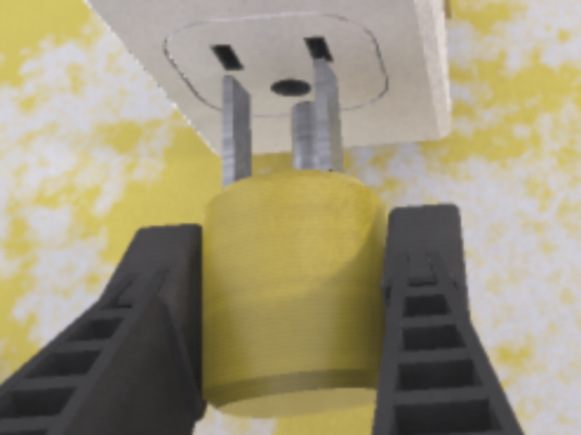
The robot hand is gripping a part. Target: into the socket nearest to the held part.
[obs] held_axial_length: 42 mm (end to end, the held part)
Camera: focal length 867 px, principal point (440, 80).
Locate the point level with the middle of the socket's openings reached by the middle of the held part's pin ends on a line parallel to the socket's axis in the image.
(293, 72)

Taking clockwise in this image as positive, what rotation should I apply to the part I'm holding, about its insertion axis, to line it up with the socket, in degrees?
+6°

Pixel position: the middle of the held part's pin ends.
(293, 90)

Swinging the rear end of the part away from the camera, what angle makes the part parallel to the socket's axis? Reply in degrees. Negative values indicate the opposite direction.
+1

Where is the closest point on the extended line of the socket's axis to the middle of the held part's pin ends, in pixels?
(281, 89)

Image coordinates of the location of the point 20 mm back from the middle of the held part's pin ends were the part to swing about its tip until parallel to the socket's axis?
(290, 227)

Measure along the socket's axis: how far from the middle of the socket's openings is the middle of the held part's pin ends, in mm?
3 mm

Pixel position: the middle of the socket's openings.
(282, 70)

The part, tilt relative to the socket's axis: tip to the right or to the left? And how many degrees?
3° left

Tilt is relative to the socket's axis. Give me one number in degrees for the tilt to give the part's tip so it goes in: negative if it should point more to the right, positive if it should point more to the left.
-3°

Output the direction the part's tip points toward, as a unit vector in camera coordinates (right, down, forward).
[-0.12, -0.89, 0.44]

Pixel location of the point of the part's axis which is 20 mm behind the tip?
(299, 226)
